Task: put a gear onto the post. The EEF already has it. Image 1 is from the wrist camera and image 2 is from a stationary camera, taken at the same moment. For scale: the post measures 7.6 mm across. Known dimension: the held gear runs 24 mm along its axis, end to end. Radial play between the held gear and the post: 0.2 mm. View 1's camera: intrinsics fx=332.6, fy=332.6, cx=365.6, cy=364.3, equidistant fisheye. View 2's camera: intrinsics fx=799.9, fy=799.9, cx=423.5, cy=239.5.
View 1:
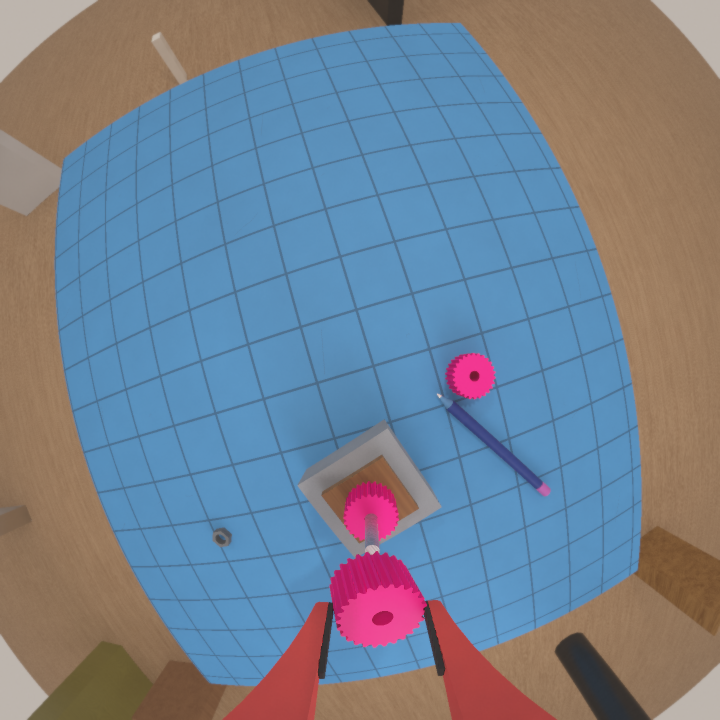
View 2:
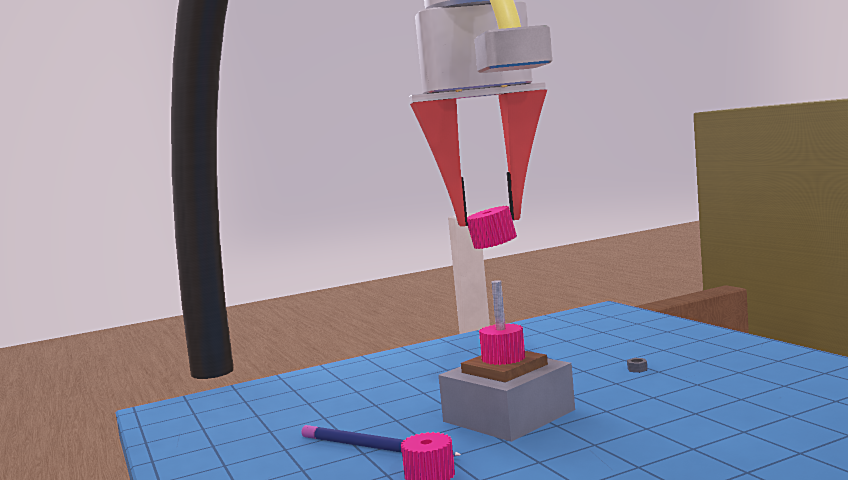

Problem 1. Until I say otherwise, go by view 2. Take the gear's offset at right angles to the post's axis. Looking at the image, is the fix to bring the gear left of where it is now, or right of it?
The fix is to bring it left.
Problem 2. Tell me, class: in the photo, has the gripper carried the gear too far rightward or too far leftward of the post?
It has carried it too far rightward.
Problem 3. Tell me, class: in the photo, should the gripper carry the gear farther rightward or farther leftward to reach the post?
It should carry it farther leftward.
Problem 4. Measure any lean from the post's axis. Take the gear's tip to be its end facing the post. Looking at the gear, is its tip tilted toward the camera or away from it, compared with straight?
away
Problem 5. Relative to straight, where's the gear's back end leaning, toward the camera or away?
It's leaning toward the camera.
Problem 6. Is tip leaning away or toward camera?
away
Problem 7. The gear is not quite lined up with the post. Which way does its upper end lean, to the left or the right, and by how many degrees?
To the left, 10.7°
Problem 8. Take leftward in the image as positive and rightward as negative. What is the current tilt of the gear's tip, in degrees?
-10.7°
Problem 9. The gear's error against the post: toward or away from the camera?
Toward
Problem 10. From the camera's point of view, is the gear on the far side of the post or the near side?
The near side
